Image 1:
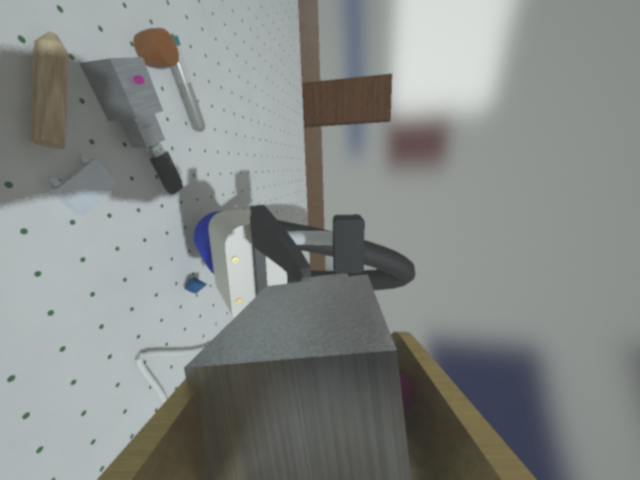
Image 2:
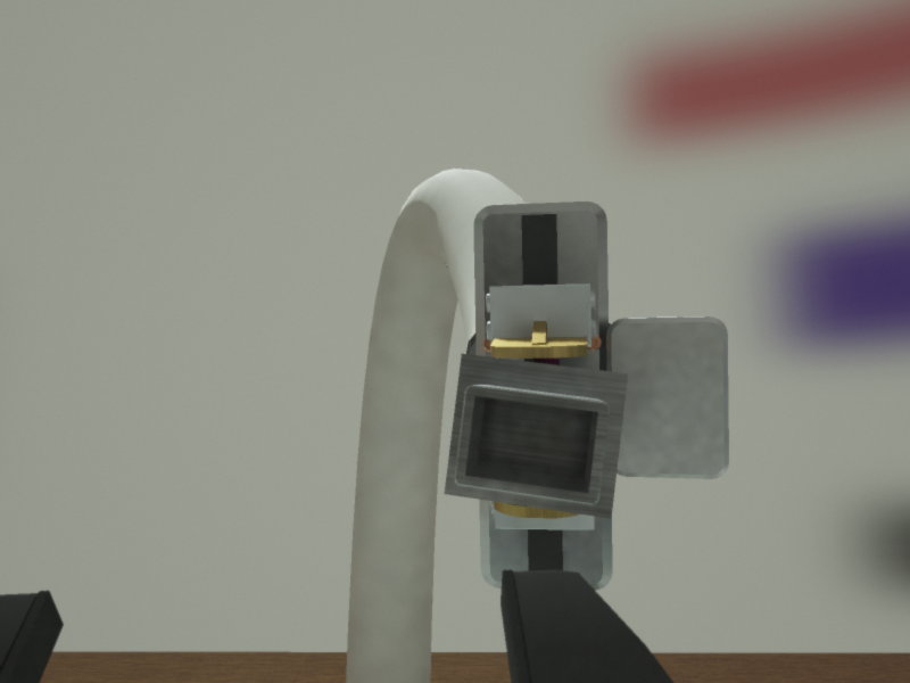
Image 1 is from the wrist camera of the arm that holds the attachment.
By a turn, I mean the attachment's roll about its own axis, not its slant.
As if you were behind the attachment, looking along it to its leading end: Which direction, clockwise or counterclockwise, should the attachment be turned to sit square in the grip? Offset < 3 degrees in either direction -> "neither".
Clockwise
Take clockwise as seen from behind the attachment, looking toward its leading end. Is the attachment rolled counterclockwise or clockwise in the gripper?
Counterclockwise
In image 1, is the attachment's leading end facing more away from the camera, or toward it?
Away
